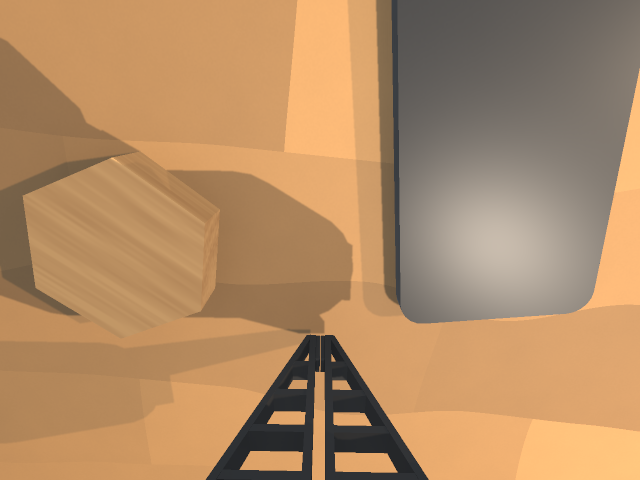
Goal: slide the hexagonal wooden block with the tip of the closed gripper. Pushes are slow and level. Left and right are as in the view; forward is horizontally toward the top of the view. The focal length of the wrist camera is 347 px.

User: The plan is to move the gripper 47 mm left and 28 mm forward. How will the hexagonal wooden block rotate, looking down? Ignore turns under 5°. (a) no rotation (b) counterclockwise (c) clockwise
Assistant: a

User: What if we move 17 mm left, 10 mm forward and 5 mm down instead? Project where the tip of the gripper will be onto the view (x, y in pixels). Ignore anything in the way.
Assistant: (278, 312)

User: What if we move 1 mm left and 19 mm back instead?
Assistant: (317, 380)

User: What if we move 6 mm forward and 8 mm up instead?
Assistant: (320, 340)
